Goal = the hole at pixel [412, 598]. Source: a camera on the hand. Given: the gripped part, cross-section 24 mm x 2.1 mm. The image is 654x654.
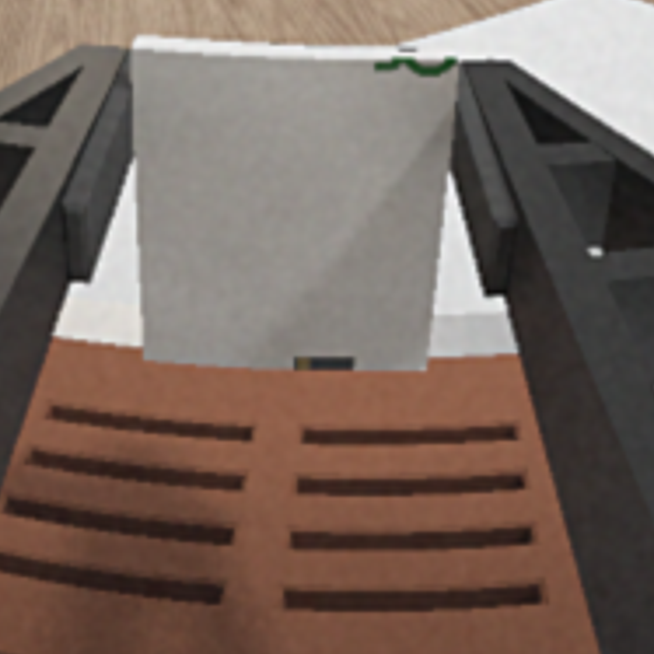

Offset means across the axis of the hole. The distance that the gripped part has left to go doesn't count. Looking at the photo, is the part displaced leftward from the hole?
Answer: Yes
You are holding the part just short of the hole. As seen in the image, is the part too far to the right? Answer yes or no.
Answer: No
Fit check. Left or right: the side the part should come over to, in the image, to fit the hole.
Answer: Right
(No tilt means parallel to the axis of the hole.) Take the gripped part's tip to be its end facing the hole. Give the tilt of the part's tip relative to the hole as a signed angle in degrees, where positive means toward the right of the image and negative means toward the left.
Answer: -3°
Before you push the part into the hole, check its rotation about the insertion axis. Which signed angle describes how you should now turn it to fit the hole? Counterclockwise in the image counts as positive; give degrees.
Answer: -4°
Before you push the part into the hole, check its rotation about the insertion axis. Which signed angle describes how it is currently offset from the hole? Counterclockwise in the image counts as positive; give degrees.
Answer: +4°
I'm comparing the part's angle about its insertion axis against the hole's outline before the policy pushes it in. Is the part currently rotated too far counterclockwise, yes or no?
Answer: Yes.
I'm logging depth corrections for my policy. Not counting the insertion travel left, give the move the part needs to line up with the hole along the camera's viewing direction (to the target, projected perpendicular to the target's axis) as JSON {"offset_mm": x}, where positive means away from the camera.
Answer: {"offset_mm": -6.5}
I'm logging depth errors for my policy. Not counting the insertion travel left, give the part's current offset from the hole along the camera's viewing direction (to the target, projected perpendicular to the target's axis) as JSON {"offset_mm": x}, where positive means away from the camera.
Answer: {"offset_mm": 6.5}
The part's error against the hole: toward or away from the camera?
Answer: Away
